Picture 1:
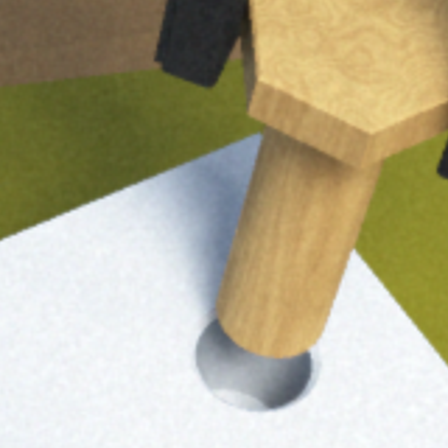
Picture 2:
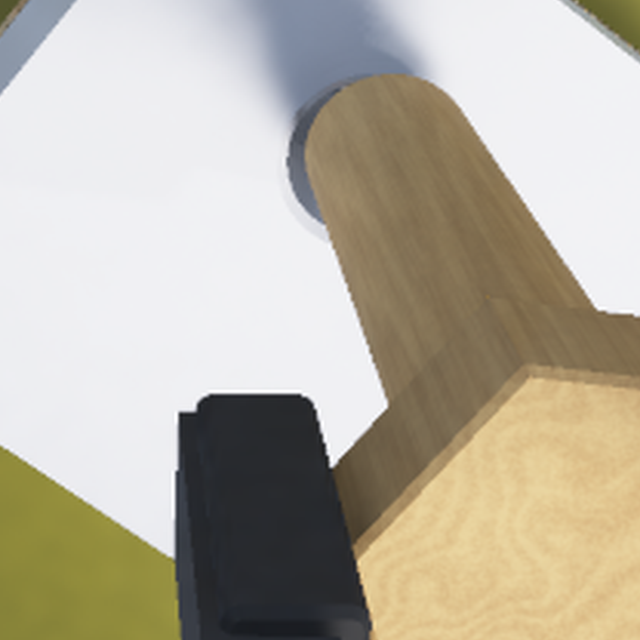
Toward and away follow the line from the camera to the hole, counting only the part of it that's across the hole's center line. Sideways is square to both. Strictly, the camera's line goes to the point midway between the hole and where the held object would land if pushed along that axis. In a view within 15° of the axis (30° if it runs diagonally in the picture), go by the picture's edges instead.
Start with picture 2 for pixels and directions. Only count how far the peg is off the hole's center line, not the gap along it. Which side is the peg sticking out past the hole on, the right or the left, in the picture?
right
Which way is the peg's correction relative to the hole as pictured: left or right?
Left
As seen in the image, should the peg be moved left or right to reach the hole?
Left
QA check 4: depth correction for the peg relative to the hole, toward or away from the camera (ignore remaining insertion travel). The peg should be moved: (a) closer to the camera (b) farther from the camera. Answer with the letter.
b
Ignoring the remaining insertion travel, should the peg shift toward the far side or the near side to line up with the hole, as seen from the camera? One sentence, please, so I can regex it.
It should shift toward the far side.
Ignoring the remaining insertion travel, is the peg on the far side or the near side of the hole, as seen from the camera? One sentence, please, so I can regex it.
It is on the near side.
